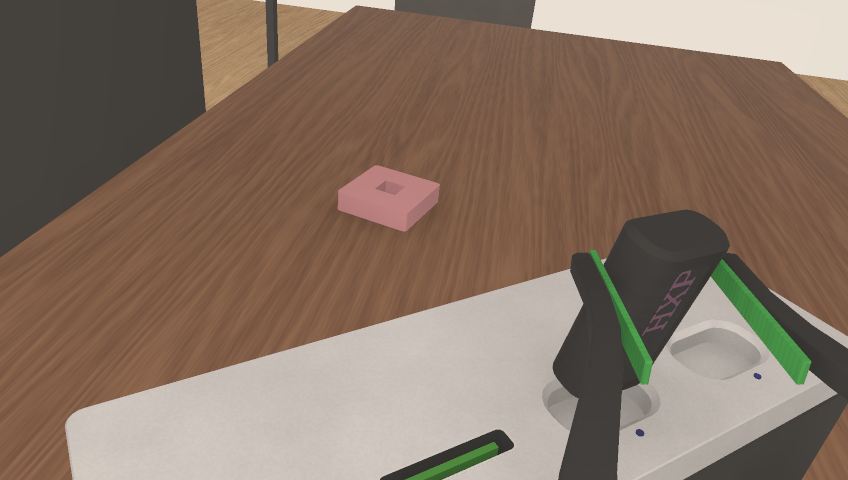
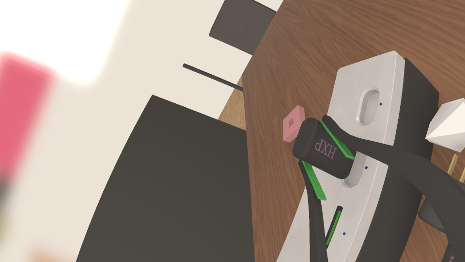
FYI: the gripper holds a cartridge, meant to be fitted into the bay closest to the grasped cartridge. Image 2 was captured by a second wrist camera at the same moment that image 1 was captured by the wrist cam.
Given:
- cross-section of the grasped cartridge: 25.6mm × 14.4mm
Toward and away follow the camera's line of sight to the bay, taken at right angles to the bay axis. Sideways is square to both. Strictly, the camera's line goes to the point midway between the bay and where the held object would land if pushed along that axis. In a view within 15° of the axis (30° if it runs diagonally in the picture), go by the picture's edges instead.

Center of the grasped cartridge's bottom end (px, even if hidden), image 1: (596, 374)
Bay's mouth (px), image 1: (601, 397)
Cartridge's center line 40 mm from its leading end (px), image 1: (666, 254)
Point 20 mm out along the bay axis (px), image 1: (621, 336)
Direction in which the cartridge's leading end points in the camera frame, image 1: [-0.22, 0.78, 0.59]
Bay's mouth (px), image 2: (353, 165)
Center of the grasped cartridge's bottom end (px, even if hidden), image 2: (346, 162)
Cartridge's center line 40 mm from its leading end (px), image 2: (310, 140)
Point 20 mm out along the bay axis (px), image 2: (334, 157)
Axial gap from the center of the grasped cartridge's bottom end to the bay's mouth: 4 mm
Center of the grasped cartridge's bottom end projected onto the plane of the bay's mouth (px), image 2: (349, 163)
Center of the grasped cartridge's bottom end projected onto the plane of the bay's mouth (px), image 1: (593, 384)
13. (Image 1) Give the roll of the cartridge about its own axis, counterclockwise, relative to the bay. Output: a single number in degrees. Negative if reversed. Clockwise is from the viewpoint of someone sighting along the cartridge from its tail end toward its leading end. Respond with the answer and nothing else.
0
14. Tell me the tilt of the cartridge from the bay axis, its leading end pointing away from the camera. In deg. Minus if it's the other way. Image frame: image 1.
+2
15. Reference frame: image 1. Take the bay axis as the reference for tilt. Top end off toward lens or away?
toward
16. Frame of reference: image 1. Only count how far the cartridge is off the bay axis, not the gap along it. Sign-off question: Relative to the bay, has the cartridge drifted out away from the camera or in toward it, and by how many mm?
Out away from the camera, 3 mm
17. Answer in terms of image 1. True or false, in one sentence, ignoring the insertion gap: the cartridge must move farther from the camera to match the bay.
False, it must not move farther from the camera.
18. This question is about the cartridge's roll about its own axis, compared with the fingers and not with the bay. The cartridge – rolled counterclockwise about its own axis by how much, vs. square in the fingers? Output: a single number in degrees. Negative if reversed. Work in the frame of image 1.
+29
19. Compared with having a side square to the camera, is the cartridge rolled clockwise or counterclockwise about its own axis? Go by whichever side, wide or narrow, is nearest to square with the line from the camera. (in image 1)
Clockwise
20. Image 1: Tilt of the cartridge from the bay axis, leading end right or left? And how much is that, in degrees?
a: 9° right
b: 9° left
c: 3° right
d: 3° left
b
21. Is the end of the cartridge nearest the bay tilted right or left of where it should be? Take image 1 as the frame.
left
